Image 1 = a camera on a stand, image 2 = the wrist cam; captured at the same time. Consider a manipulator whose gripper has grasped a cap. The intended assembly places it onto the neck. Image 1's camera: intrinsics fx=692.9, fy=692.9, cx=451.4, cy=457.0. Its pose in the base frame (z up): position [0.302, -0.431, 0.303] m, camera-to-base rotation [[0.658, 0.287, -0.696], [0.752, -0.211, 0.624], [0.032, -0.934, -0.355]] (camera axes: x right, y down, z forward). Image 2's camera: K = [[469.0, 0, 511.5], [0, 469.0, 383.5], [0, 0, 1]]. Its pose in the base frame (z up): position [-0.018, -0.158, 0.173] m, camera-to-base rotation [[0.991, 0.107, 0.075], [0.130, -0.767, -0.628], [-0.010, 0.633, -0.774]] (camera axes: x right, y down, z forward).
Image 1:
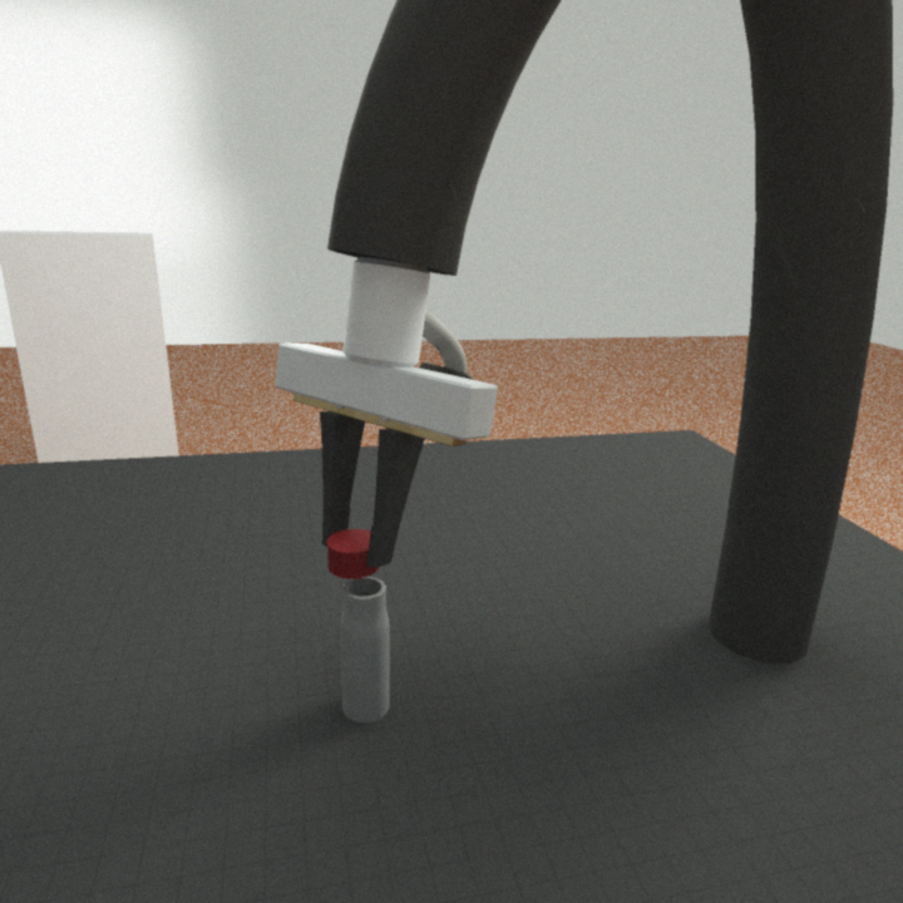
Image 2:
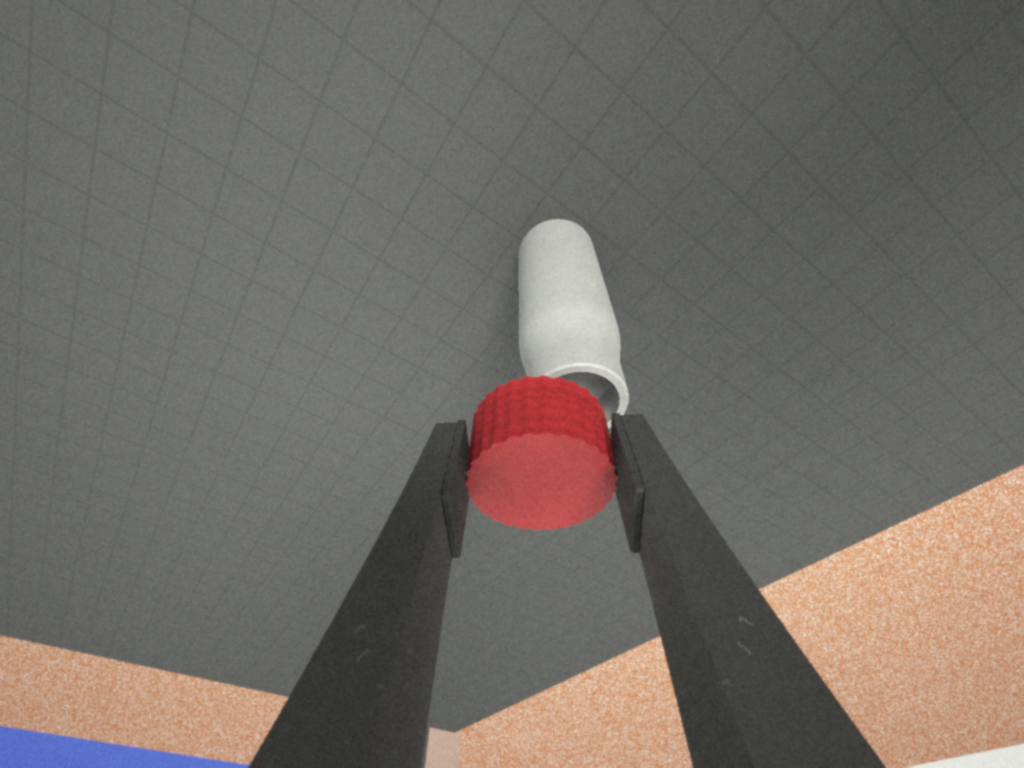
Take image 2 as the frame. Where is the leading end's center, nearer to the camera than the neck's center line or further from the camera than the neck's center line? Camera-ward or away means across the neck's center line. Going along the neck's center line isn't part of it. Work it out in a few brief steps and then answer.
Image 2: leading end at (539, 427), neck at (578, 404)
Image 1: leading end at (354, 566), neck at (364, 587)
Let g be the gap along the axis, d the offset away from image 2's camera, and s the offset to the right in image 2
s ≈ -9.7 mm
In image 2 it looks 4.0 mm out along the axis: 0.67 g + 0.74 d + 0.05 s = 4.0
In image 1 it looks 12.4 mm out along the axis: 0.85 g - 0.39 d - 0.34 s = 12.4
Solving: g = 9.5 mm, d = -2.6 mm
Final answer: nearer
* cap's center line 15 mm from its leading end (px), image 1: (353, 543)
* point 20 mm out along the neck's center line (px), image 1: (363, 556)
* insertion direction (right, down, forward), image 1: [-0.03, 0.93, 0.35]
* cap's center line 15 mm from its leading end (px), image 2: (540, 479)
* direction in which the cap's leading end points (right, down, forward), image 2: [0.02, -0.63, 0.77]
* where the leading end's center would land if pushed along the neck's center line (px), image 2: (537, 400)
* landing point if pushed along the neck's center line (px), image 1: (354, 580)
